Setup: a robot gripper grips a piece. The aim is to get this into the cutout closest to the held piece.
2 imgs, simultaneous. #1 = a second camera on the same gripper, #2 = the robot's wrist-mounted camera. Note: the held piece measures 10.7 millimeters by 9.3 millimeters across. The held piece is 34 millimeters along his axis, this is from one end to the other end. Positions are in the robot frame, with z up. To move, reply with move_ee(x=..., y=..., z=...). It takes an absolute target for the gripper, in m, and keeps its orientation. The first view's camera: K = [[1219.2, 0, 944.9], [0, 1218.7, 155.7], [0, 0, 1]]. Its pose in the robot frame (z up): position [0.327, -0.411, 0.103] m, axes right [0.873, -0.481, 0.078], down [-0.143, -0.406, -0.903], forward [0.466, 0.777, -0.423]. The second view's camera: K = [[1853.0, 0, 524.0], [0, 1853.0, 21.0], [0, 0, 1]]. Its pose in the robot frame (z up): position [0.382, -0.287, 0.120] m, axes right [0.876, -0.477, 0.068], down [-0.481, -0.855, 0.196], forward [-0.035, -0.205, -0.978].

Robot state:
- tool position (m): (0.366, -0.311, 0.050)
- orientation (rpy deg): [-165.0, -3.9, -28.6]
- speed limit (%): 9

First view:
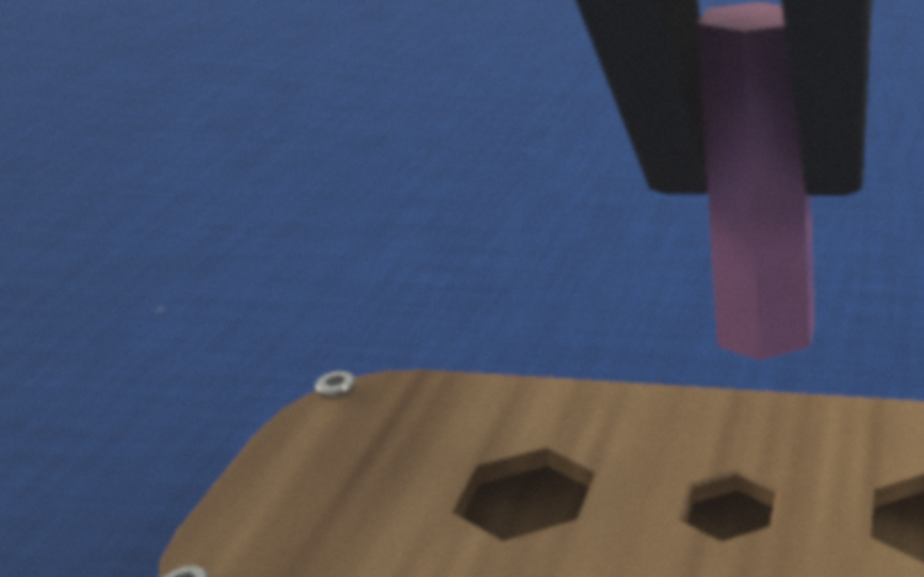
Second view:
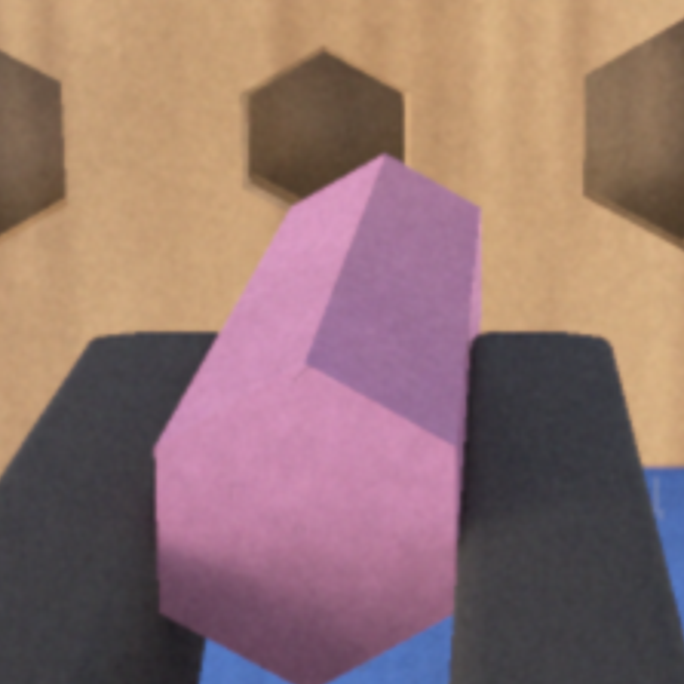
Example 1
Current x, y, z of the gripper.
(0.366, -0.311, 0.050)

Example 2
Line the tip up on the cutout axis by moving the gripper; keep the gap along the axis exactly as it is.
move_ee(x=0.363, y=-0.309, z=0.050)

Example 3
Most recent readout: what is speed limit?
9%
